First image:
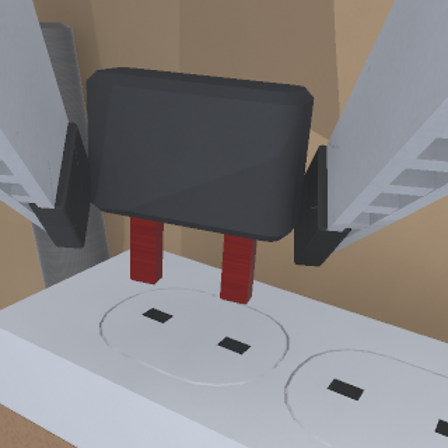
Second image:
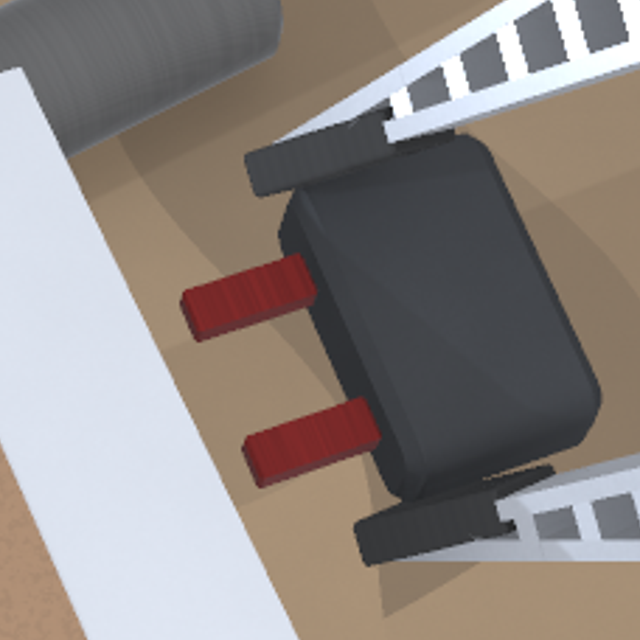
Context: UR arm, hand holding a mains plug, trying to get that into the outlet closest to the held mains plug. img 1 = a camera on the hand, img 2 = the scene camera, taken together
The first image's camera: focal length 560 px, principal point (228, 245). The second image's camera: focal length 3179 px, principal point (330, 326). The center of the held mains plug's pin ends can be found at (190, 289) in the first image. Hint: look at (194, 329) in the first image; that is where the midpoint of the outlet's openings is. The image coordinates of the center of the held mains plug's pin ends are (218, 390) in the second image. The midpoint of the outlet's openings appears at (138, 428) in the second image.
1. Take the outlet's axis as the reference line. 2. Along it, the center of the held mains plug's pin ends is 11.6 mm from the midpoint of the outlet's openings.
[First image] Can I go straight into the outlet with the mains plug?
Not yet. Turn the mains plug 13 degrees clockwise, as seen from its rear end. Shift the mains plug 1.5 mm right and 1.5 mm farther from the camera. Then slide it straight in.

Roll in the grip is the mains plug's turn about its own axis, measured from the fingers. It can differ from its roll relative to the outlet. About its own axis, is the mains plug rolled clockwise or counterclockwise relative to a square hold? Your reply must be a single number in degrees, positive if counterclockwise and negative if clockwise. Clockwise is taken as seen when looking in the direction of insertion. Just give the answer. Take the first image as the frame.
-20
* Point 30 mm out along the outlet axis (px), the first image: (201, 211)
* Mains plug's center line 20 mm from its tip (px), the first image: (193, 206)
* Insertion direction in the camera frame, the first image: [-0.07, 0.92, 0.39]
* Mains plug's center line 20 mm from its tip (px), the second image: (356, 344)
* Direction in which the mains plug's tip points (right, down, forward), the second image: [-0.91, 0.30, -0.28]
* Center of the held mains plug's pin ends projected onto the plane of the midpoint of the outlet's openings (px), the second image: (136, 417)
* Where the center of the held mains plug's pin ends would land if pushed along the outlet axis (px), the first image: (187, 332)
